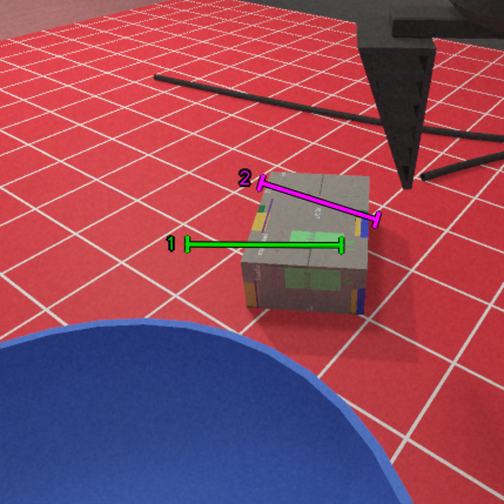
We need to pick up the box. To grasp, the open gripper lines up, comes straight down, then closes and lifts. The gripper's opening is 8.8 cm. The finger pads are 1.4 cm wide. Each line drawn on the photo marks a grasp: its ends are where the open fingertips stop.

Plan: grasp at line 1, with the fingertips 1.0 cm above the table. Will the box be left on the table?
Yes
